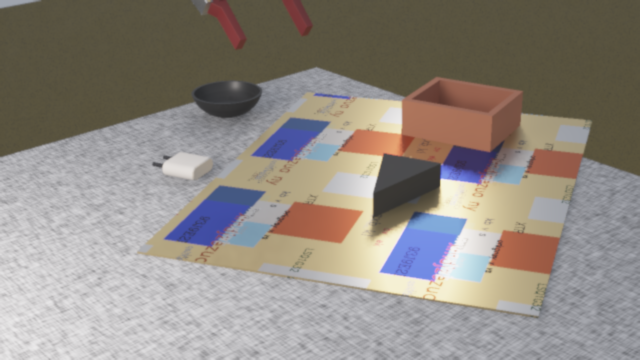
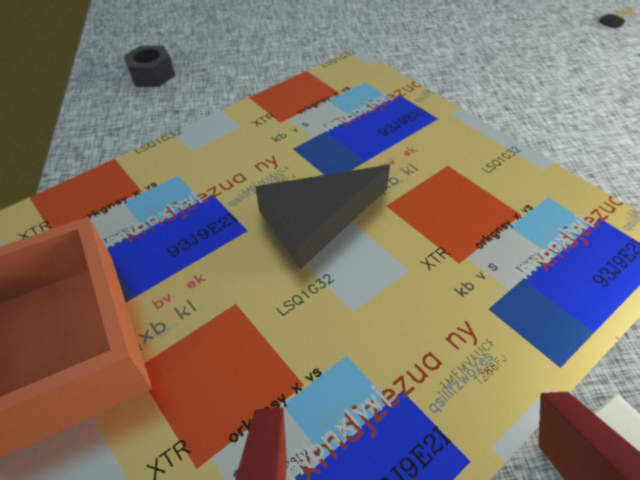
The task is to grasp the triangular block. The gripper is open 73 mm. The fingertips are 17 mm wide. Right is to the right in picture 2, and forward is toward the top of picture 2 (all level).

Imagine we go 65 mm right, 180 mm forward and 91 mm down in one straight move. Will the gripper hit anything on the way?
No.
